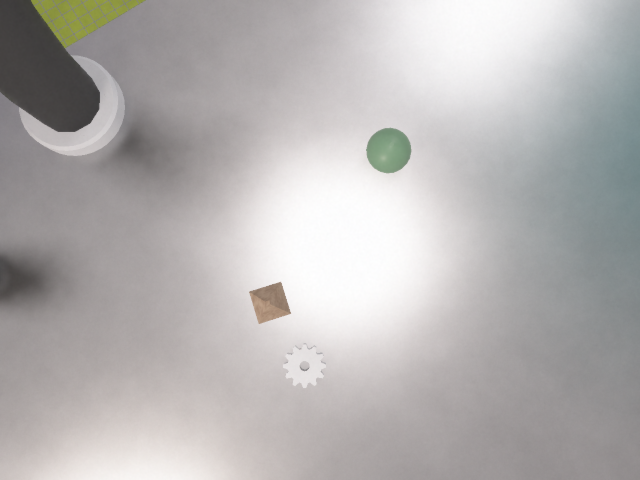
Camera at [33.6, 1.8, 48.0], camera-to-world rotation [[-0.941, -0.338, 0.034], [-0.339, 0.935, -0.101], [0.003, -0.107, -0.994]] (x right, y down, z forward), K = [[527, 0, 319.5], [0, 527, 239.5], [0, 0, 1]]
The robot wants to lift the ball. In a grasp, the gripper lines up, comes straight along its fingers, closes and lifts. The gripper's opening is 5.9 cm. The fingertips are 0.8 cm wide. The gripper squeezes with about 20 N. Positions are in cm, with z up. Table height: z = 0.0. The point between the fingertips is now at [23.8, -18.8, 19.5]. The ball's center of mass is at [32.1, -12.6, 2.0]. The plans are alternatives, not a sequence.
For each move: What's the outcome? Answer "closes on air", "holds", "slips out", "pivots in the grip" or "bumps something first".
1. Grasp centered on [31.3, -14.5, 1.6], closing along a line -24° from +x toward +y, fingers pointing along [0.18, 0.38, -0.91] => slips out
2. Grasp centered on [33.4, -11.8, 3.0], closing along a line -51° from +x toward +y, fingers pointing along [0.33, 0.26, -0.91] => slips out
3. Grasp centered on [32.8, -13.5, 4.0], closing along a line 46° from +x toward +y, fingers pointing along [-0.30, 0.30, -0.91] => closes on air
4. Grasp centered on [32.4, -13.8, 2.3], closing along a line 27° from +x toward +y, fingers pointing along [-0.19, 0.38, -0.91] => slips out
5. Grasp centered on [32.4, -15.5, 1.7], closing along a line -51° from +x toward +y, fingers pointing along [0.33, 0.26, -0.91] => bumps something first
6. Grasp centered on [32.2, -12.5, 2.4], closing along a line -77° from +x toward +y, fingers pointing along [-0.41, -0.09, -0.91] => holds
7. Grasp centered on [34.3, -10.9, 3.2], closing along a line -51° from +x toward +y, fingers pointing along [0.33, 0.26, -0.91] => closes on air
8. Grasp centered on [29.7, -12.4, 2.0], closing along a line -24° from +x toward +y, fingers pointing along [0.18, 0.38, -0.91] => bumps something first
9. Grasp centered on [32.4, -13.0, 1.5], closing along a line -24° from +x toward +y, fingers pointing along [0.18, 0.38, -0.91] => holds
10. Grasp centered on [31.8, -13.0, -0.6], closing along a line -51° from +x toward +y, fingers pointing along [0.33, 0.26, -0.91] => bumps something first
